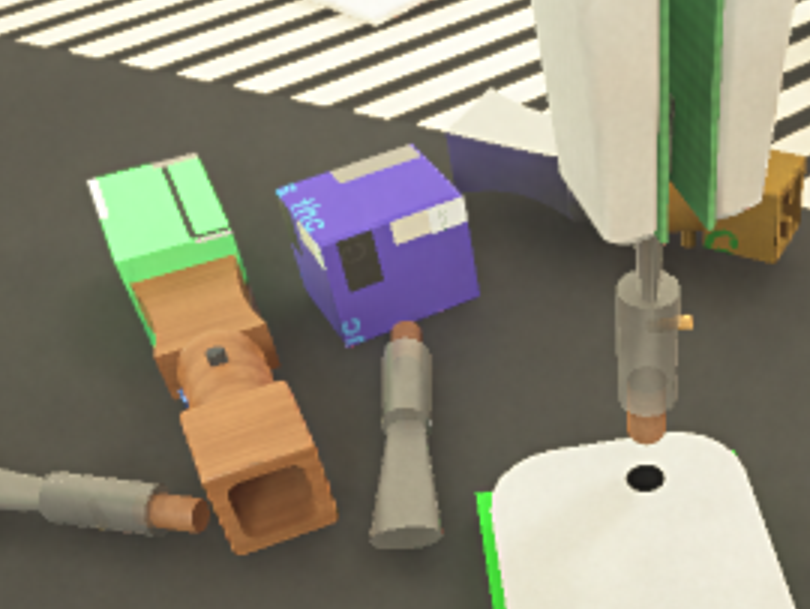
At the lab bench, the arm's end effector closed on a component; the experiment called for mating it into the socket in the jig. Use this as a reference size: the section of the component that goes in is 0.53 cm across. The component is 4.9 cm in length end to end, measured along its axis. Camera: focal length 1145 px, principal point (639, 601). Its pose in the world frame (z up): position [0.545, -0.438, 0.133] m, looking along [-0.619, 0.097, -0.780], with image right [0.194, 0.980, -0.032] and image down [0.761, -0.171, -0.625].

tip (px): (646, 432)
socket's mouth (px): (645, 478)
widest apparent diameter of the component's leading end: 37 px
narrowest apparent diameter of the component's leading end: 26 px
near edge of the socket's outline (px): (646, 492)
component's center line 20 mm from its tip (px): (647, 318)
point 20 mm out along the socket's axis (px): (641, 371)
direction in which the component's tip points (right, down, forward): [0.00, 0.61, 0.79]
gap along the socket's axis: 8 mm
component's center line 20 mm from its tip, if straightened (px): (642, 316)

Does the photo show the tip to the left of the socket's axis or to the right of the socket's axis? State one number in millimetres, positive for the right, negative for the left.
0

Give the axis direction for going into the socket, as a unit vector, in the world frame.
[0.00, 0.00, -1.00]

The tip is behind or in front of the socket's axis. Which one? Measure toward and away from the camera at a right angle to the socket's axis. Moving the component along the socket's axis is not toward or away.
behind

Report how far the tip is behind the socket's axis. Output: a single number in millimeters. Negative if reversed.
1

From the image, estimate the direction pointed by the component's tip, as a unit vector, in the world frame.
[-0.02, -0.03, -1.00]

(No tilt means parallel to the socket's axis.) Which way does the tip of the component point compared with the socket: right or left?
Left

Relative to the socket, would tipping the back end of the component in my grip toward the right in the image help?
No

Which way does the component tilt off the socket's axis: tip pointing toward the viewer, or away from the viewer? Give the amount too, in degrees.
1 degree away

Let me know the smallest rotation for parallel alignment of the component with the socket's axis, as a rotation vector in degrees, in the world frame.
[2, -1, 0]

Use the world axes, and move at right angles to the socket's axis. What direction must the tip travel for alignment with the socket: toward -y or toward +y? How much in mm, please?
1 mm -y
